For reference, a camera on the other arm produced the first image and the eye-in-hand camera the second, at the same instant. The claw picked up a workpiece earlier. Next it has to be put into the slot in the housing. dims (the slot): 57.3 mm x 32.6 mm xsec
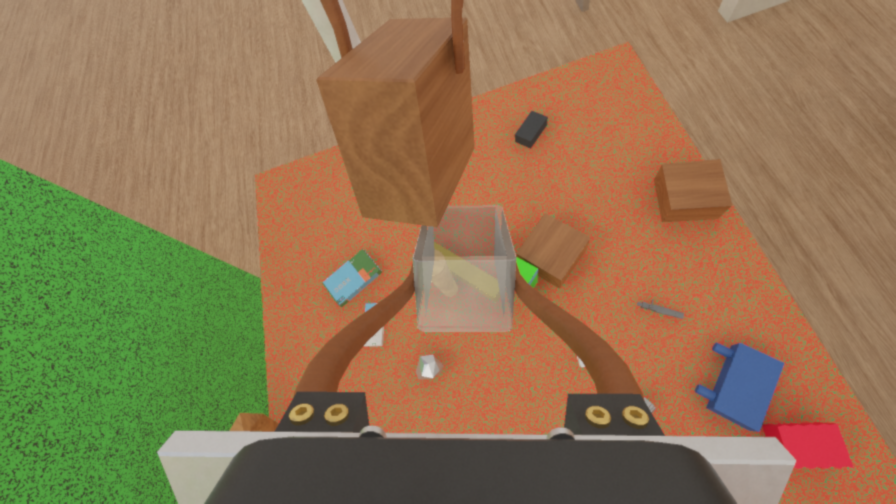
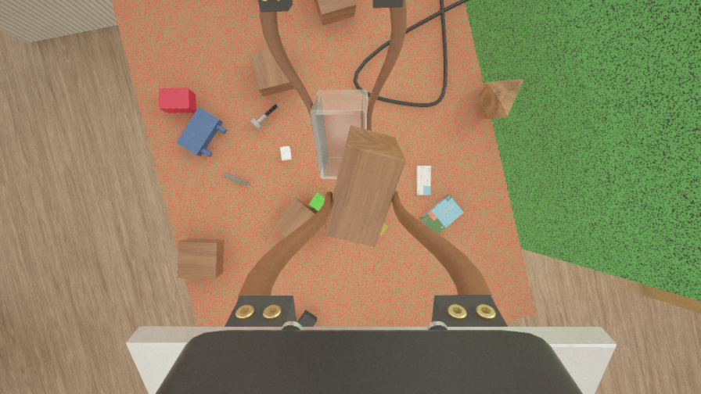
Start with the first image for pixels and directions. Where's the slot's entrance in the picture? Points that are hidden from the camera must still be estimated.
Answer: [464, 228]
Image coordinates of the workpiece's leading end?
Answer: [423, 180]
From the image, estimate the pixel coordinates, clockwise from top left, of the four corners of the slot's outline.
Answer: [432, 207], [495, 207], [506, 255], [422, 256]
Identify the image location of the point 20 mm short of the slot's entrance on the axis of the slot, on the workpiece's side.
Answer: [463, 185]
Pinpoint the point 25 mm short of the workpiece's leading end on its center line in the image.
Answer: [414, 128]
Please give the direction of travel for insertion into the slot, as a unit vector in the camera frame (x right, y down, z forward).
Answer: [0.03, 0.90, 0.43]
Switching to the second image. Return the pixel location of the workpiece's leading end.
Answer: [361, 168]
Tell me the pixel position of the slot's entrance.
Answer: [340, 148]
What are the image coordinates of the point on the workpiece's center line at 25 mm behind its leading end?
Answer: [362, 180]
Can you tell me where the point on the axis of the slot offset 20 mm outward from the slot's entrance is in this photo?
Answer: [337, 164]
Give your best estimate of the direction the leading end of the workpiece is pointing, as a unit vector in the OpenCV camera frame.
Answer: [0.03, -0.40, 0.91]
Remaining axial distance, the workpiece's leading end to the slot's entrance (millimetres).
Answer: 21.2 mm
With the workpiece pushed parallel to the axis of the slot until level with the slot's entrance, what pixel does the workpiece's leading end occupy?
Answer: [363, 151]
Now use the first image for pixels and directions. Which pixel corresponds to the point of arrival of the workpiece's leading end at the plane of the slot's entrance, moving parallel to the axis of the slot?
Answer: [425, 226]
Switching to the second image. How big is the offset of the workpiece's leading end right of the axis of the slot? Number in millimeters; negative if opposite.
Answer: 17.8
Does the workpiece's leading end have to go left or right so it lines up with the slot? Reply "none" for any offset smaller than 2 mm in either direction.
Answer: left
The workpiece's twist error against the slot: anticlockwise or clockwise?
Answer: The twist error is clockwise.
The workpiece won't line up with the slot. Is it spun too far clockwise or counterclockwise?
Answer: It's spun 16° too far clockwise.
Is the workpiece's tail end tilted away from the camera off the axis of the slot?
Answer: no
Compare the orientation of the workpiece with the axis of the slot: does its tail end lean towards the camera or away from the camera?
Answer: towards
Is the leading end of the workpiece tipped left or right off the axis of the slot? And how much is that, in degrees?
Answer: 1° left
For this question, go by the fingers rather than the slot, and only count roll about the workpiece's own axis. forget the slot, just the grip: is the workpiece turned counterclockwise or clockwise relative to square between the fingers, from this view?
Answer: clockwise
